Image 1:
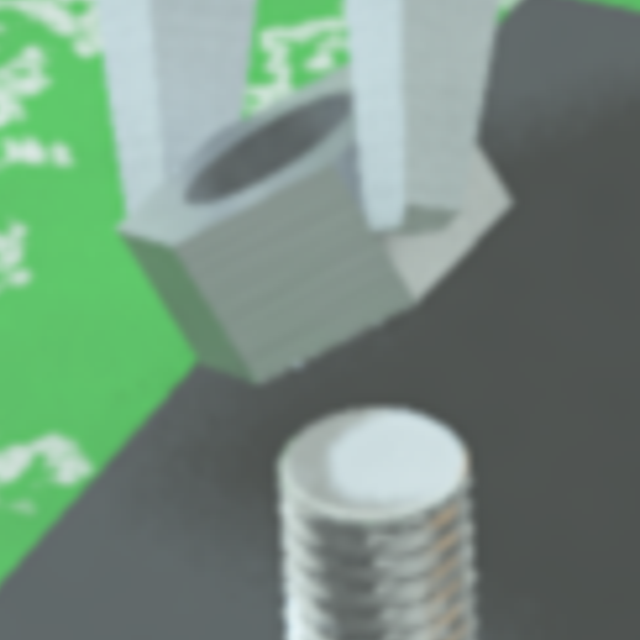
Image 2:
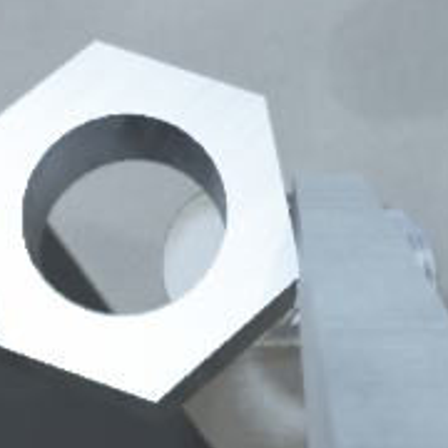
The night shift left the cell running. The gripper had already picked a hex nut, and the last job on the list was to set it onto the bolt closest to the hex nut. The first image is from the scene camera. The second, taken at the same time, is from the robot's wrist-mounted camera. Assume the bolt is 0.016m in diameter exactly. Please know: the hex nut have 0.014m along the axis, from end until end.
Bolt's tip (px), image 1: [373, 460]
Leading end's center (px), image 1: [356, 286]
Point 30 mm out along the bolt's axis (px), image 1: [359, 154]
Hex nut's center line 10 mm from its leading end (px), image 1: [293, 184]
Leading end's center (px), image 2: [133, 251]
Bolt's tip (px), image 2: [225, 262]
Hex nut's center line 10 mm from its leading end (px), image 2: [126, 223]
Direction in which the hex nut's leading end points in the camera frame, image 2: [0.00, 0.41, 0.91]
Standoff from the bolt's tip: 17.1 mm
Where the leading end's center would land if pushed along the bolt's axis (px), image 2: [231, 258]
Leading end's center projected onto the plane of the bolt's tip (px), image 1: [364, 458]
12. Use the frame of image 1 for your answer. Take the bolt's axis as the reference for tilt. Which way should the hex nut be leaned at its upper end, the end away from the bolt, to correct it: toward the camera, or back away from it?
Toward the camera
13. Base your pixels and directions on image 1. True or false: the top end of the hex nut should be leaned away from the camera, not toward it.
False
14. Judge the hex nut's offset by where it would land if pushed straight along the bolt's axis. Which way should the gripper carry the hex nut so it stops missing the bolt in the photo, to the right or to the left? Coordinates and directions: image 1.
It should carry it to the right.
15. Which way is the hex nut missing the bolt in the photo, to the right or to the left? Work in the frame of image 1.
It's missing it to the left.
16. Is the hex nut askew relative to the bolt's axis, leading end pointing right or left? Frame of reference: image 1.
Right
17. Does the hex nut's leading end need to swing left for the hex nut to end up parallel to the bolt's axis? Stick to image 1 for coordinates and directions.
Yes
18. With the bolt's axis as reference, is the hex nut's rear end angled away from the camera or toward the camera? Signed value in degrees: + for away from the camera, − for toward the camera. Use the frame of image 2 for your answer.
-30
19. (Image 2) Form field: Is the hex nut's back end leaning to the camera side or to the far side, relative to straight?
The back end leans 30° to the camera side.
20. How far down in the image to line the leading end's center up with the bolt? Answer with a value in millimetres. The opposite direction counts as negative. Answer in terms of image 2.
0.4
